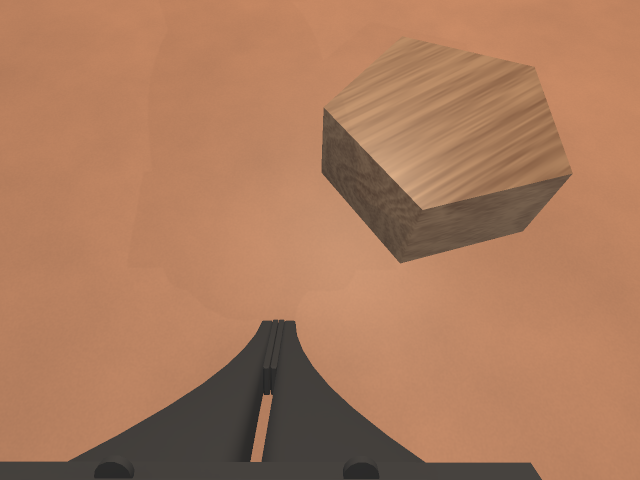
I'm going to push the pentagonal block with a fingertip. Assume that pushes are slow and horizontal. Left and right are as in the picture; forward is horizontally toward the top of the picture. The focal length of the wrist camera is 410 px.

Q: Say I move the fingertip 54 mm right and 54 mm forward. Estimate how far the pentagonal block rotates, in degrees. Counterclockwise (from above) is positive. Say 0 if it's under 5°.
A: 16
